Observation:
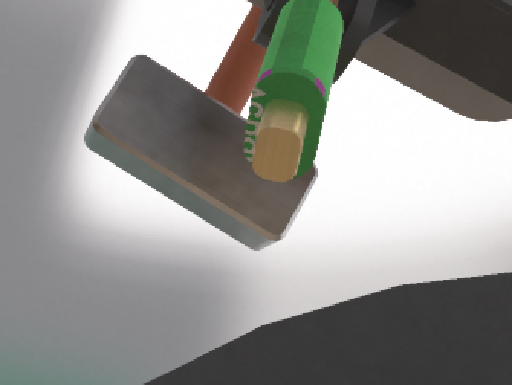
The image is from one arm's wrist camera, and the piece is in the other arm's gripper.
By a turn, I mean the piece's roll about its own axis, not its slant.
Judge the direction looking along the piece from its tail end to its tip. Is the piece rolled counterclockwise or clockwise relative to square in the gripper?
clockwise
